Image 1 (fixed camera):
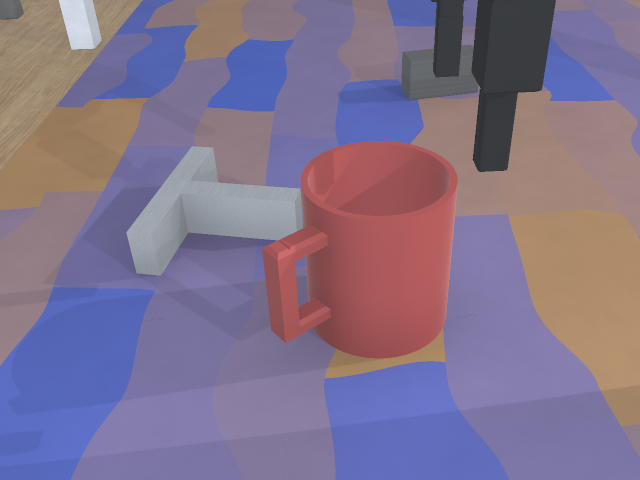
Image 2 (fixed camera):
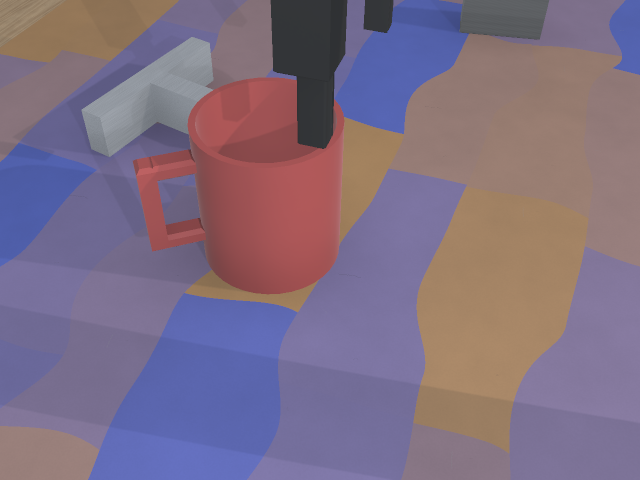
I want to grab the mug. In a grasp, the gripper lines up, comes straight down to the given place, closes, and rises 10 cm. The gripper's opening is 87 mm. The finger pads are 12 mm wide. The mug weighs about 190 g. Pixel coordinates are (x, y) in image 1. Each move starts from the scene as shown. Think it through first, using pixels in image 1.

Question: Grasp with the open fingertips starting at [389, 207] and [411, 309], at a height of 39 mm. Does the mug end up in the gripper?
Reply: Way in: clear.
The fingers overlap it by 45 mm from their tips.
Width at the pads: 72 mm
Once gripped, the pads press on it about 10° from head-on.
Weight: about 190 g
Center of mass: [368, 261], 17 mm horizontally from the middle of where it's gripped
The pads can hold that.
Answer: Yes

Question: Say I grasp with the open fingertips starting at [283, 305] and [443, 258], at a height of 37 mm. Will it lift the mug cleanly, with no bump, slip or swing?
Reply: Way in: a finger hits the mug at [449, 178].
Answer: No

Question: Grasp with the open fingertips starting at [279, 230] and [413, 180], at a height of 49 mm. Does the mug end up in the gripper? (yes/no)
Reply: Way in: clear.
The fingers overlap it by 34 mm from their tips.
They meet a corner or a slope.
That's too steep for friction to hold.
Answer: no

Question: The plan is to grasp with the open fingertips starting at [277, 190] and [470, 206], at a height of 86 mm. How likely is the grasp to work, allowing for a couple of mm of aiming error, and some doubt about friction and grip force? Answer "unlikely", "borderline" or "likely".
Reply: Way in: clear.
Between the pads: nothing. They close 3 mm short of it.
Answer: unlikely

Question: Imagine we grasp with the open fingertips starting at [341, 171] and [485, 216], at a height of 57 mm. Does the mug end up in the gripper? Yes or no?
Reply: Way in: clear.
The fingers overlap it by 26 mm from their tips.
They meet a corner or a slope.
That's too steep for friction to hold.
Answer: No

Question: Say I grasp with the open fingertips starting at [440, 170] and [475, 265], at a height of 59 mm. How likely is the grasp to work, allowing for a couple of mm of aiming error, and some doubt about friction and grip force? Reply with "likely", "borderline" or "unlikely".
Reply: Way in: clear.
The fingers overlap it by 25 mm from their tips.
They only catch its edge, so the first finger pushes it aside.
Answer: unlikely
